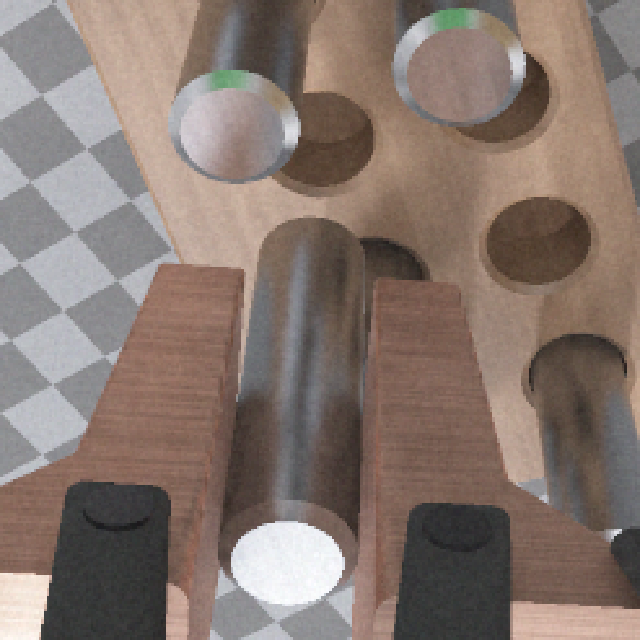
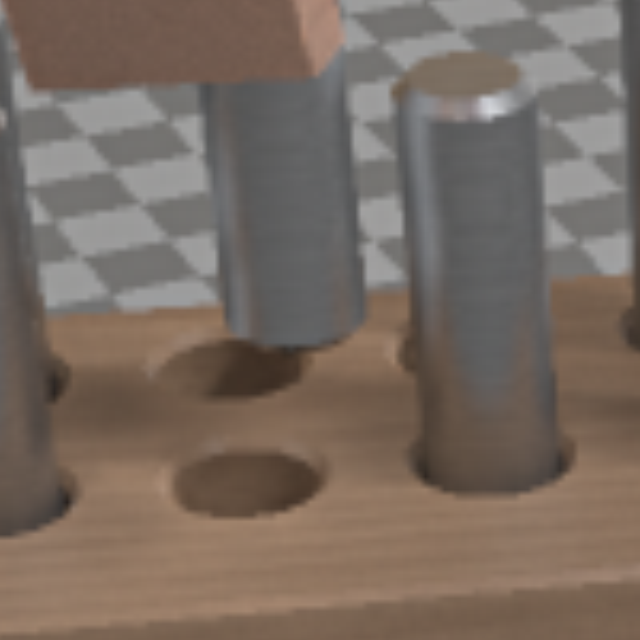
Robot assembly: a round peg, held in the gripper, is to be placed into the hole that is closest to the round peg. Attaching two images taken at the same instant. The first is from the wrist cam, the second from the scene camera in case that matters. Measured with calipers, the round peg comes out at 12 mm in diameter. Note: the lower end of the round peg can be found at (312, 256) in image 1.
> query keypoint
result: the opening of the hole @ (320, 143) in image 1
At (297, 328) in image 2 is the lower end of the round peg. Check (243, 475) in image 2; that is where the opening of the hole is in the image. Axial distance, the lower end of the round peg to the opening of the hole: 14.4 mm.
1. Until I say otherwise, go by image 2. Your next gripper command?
Move the round peg 5.9 mm left and 2.1 mm away from the camera. Then push it straight in.
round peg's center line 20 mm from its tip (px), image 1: (303, 368)
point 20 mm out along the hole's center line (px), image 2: (218, 259)
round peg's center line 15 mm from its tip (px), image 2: (279, 158)
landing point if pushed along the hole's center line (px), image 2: (314, 482)
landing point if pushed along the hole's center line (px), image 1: (317, 188)
